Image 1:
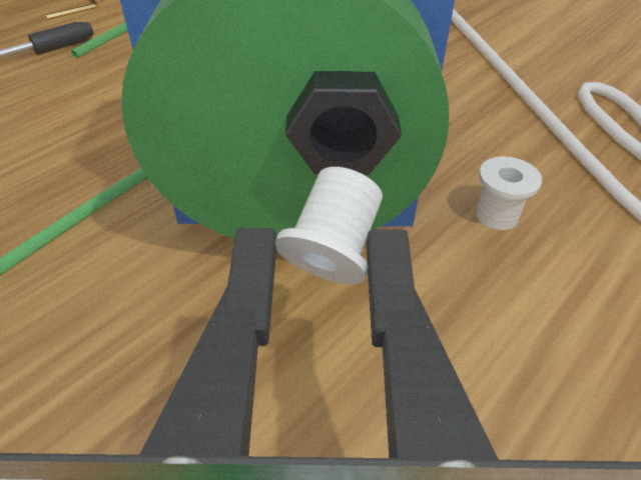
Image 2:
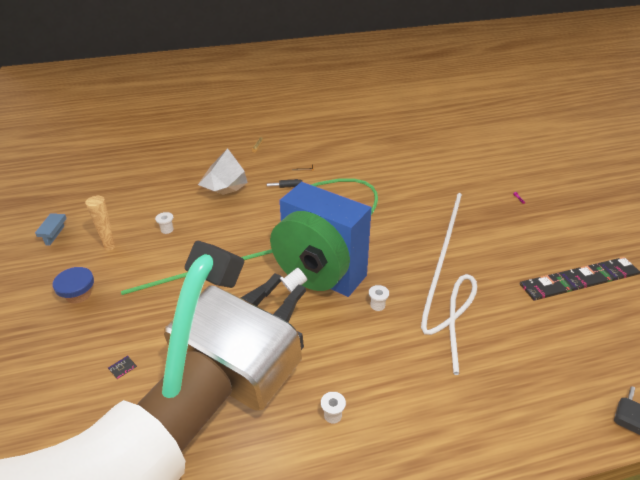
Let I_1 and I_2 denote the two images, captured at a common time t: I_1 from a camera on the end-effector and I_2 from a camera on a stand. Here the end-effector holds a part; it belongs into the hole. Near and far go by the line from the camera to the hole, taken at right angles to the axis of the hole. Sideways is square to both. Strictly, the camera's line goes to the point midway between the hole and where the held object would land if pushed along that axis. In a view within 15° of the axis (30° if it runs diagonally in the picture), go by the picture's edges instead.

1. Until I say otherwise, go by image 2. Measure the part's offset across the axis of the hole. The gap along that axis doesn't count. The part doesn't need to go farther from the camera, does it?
No, it doesn't.
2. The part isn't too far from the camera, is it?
Yes, it is.
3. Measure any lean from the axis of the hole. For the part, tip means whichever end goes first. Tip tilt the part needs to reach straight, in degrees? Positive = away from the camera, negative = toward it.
+28.6°
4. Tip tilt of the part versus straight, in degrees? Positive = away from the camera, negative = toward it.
-28.6°
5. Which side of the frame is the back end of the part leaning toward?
Left
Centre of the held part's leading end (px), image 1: (350, 187)
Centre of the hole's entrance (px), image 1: (343, 135)
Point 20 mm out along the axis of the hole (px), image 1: (345, 187)
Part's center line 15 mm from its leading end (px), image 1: (326, 243)
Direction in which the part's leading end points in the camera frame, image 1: [0.36, -0.86, 0.36]
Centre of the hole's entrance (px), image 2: (310, 261)
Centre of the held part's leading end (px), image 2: (302, 274)
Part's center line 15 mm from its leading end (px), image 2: (290, 283)
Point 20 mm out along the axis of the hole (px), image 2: (299, 273)
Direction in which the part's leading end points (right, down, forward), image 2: [0.77, -0.61, 0.20]
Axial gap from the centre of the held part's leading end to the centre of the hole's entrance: 17.0 mm
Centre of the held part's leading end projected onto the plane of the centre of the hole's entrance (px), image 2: (311, 264)
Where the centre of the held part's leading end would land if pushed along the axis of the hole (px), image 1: (348, 143)
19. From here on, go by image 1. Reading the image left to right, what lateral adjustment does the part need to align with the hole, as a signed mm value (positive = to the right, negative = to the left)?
-1.1 mm
